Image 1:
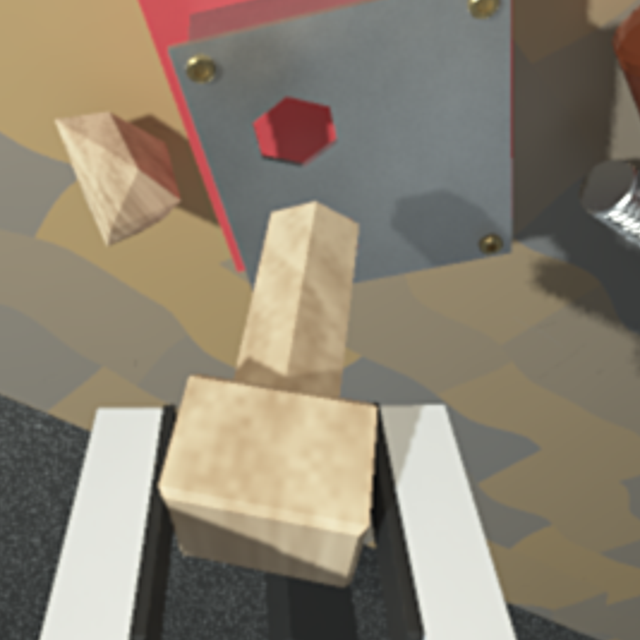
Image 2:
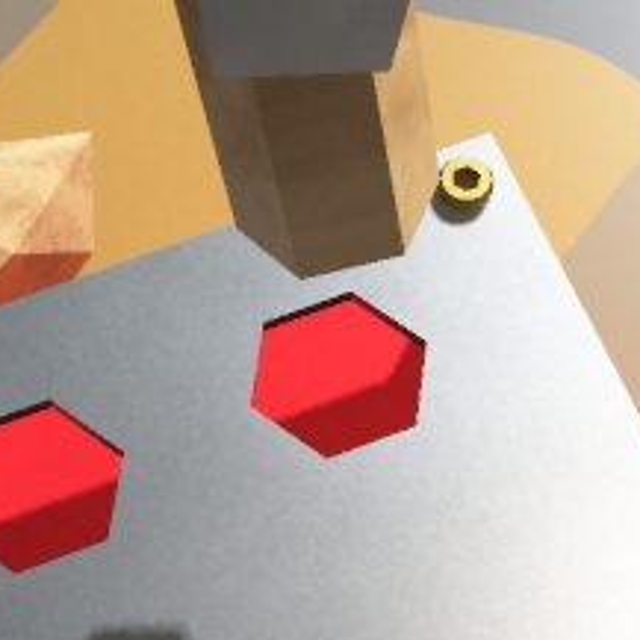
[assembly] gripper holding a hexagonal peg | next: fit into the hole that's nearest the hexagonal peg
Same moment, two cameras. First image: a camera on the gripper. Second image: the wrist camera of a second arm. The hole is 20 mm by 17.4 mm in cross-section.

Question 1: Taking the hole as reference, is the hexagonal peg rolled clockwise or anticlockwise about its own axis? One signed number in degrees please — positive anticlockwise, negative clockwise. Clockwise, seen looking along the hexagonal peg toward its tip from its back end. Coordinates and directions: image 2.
-13
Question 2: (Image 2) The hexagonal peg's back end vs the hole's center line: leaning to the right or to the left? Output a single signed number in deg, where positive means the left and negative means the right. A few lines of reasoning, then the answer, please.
Tip at [338, 203]
10 mm back along its center line: [319, 116]
If it were straight, that would be at [341, 134]
The difference has a component of 22.3 px to the left
At about 11.88 px/mm, that's 22.3 / 11.88 = 1.9 mm
Its back end leans asin(1.9 / 10) = 11° that way, so its tip points to the right
=> 11
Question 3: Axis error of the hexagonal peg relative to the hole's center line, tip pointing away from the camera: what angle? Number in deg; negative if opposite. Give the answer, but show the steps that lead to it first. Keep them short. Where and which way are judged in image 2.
Tip at [338, 203]
10 mm back along its center line: [319, 116]
If it were straight, that would be at [341, 134]
The difference has a component of 19.5 px further from the camera
At about 10.0 px/mm, that's 19.5 / 10.0 = 2.0 mm
Its back end leans asin(2.0 / 10) = 12° that way, so its tip points nearer to the camera
=> -12
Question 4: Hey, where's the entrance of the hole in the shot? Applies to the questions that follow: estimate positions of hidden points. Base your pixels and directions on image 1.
[295, 133]
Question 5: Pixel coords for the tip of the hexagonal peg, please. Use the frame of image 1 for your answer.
[313, 234]
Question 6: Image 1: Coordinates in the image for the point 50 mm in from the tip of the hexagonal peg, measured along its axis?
[267, 512]
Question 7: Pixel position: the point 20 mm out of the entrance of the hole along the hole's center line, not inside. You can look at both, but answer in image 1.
[304, 190]
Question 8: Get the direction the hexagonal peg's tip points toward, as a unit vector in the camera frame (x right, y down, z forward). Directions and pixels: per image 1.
[0.18, -0.71, 0.68]
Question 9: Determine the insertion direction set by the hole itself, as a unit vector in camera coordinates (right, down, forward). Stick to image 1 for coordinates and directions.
[-0.05, -0.62, 0.78]
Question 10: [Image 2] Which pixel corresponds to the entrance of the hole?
[339, 373]
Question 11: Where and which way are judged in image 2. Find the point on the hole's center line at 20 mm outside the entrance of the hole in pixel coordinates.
[344, 268]
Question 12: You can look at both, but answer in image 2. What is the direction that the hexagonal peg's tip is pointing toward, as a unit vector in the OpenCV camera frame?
[0.18, 0.51, 0.84]
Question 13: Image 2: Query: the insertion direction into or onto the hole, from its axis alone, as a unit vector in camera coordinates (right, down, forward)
[0.01, 0.33, 0.94]
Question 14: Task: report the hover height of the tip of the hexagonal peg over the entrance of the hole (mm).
31.8 mm
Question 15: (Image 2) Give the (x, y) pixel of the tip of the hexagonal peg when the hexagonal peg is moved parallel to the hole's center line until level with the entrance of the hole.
[330, 380]
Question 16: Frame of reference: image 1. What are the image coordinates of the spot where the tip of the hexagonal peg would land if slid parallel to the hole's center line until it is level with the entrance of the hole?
[298, 137]
